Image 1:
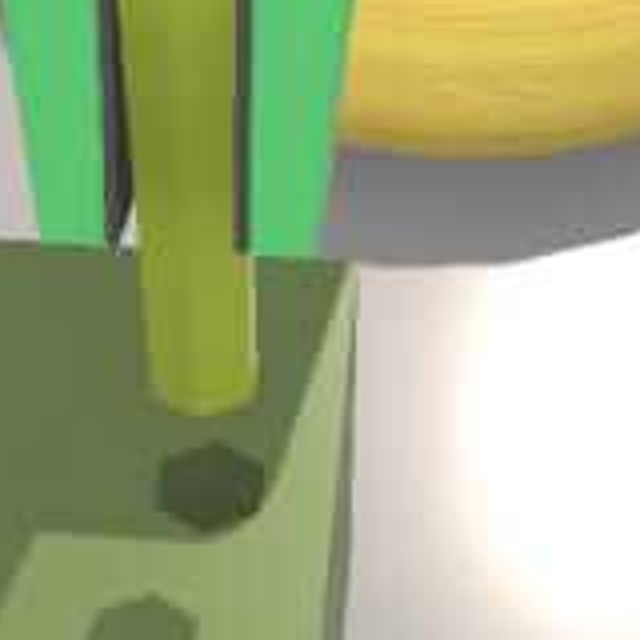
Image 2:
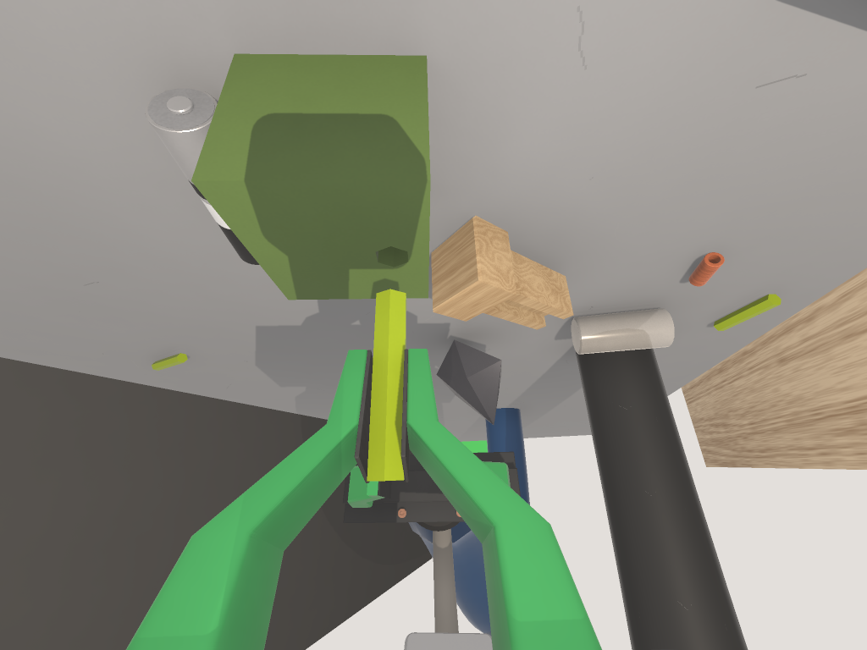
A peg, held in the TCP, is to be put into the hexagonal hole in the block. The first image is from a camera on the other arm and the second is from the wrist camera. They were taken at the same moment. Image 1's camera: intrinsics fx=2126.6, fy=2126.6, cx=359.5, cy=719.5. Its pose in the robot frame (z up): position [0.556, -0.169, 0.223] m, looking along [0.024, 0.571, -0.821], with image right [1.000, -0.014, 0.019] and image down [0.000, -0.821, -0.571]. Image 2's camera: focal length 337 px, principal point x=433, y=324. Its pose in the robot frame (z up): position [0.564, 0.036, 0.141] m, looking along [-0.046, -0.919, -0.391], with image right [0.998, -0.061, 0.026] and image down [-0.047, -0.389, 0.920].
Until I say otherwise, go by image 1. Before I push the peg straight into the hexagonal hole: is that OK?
Yes. It's lined up and straight, so push it straight in.
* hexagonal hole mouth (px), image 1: x=209, y=486
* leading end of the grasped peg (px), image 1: x=205, y=376
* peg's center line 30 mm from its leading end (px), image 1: x=187, y=72
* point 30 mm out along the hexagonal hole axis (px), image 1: x=194, y=221
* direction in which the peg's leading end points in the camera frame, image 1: [-0.02, 0.57, 0.82]
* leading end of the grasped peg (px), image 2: x=391, y=297
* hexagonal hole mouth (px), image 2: x=392, y=257
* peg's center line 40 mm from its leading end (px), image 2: x=387, y=448
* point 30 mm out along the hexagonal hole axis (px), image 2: x=389, y=353
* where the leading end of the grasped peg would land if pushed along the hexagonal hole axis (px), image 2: x=392, y=256
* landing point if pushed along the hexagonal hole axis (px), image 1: x=211, y=485
